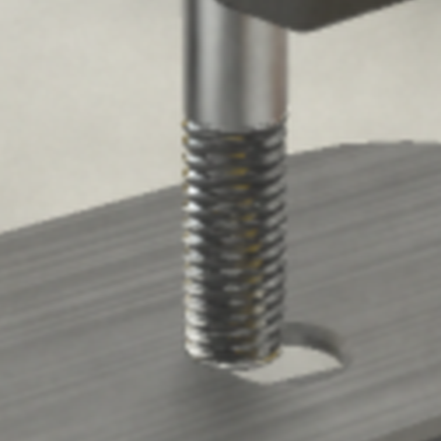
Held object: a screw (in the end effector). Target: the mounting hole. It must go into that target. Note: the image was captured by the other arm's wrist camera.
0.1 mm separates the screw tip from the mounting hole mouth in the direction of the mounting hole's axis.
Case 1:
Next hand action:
Shift the screw 4.1 mm to the right. Then slide it straight in.
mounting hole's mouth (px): (286, 352)
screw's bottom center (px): (233, 349)
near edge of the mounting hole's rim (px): (286, 380)
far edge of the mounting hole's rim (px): (286, 325)
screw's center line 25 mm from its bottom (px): (235, 38)
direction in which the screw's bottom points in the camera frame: [0.00, 0.84, 0.55]
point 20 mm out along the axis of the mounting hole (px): (290, 107)
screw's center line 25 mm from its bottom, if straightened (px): (235, 38)
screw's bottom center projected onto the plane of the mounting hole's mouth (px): (233, 351)
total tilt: 0.0°
